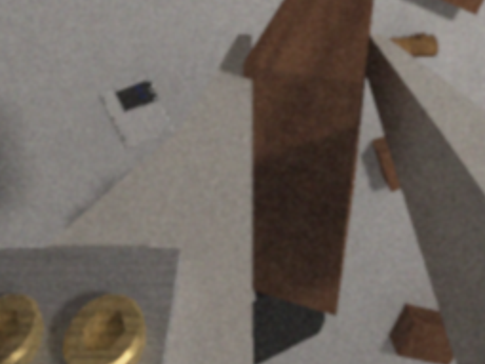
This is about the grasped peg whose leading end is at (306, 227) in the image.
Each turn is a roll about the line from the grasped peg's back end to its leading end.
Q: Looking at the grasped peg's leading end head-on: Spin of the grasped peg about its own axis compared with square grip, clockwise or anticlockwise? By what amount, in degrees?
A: 18° anticlockwise
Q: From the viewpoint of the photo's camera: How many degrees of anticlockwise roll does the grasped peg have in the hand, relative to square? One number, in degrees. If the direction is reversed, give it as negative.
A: -18
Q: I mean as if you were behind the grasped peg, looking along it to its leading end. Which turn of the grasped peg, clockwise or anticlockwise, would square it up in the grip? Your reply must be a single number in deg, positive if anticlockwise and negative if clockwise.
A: 18
